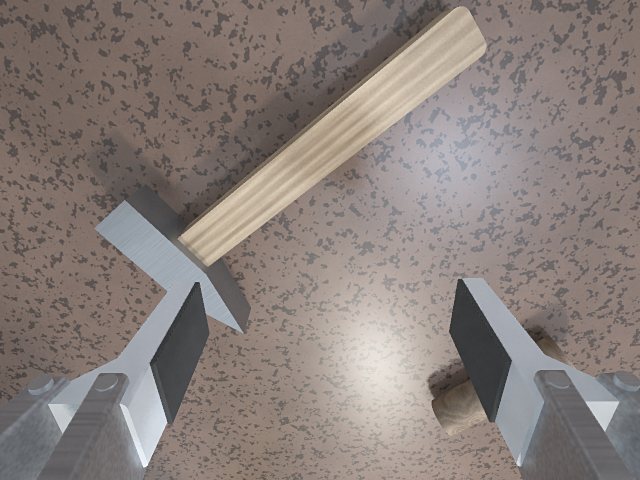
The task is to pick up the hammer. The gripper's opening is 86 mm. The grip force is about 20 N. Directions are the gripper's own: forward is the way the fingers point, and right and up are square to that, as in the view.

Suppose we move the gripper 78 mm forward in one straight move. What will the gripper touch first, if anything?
The hammer

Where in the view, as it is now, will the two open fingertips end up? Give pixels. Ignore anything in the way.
(246, 219) and (407, 217)

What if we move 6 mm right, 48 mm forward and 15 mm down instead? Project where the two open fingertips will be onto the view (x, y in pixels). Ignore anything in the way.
(250, 272) and (430, 269)

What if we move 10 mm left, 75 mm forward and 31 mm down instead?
(235, 272) and (387, 270)

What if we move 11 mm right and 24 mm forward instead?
(249, 272) and (463, 269)

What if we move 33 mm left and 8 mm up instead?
(105, 291) and (357, 288)

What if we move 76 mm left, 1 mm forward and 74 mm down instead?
(61, 444) and (255, 444)

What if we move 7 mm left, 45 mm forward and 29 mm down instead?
(226, 301) and (401, 299)

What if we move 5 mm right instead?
(220, 308) and (468, 305)

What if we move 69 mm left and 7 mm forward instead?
(24, 299) and (256, 296)
